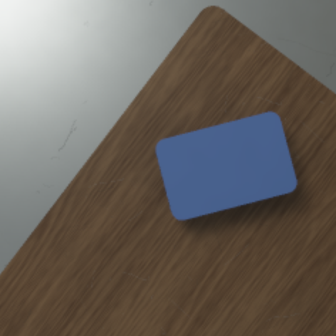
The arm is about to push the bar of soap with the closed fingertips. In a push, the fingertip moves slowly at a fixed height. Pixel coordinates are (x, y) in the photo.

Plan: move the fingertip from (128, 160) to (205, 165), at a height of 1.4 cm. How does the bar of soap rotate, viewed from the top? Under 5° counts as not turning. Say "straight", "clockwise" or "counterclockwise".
straight
